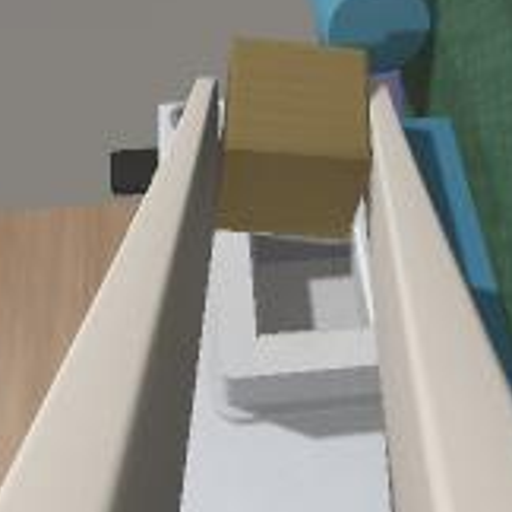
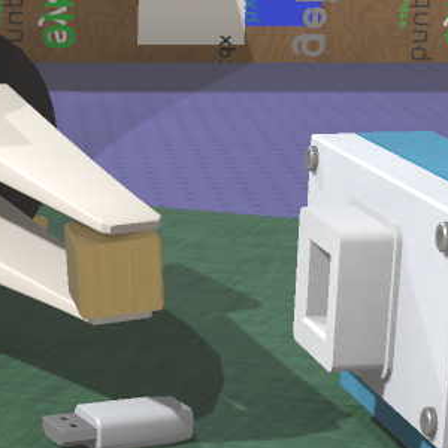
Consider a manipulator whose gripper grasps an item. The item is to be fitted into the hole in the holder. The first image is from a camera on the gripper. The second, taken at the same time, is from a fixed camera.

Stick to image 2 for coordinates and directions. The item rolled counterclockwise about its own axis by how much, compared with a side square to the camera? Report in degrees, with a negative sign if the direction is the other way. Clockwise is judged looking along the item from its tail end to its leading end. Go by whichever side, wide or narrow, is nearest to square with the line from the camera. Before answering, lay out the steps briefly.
Across its leading end, its midline runs from [153, 227] to [156, 293]
Square to the camera, that would run from [151, 226] to [159, 295]
So it's rolled about 20° clockwise
=> -20
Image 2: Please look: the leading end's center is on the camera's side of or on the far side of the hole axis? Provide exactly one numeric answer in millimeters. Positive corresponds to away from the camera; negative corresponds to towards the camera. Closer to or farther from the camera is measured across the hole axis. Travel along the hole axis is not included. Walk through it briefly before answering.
Image 2: leading end at [155, 260], hole at [315, 288]
Image 1: leading end at [281, 181], hole at [310, 276]
Let g be the gap along the axis, d the offset away from image 2's camera, and s the offset downward in image 2
s ≈ -7.7 mm
In image 2 it looks 37.7 mm out along the axis: 0.96 g + 0.29 d = 37.7
In image 1 it looks 12.4 mm out along the axis: 0.46 g - 0.8 d + 0.39 s = 12.4
Solving: g = 38.4 mm, d = 2.8 mm
=> 2.8
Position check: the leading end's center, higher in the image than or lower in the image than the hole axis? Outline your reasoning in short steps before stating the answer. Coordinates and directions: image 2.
Leading end at [155, 260], hole at [315, 288]
Gap along the axis ≈ 38.4 mm
Pushed straight in, it lands at [311, 256]
Its miss has a component of 32.1 px up in the image
Scale that way ≈ 4.18 px/mm
Offset = 32.1 / 4.18 = 7.7 mm
=> Higher
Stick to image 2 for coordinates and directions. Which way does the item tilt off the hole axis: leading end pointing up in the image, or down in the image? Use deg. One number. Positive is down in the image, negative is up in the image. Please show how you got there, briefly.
Leading end at [155, 260]
20 mm back along its center line: [72, 271]
If it were straight, that would be at [72, 263]
The difference has a component of 8.0 px down in the image
At about 4.24 px/mm, that's 8.0 / 4.24 = 1.9 mm
Its tail end leans asin(1.9 / 20) = 5° that way, so its leading end points up in the image
=> -5
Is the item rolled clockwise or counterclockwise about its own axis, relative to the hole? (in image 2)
Clockwise
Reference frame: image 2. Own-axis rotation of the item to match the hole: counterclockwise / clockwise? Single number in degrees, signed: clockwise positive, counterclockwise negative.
-6
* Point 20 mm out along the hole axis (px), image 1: [316, 217]
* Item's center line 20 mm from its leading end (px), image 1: [301, 92]
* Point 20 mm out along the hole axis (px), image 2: [234, 290]
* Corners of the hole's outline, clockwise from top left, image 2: [306, 240], [329, 257], [324, 336], [302, 316]
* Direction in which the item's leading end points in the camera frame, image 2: [0.99, -0.14, 0.10]
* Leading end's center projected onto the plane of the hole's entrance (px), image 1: [275, 305]
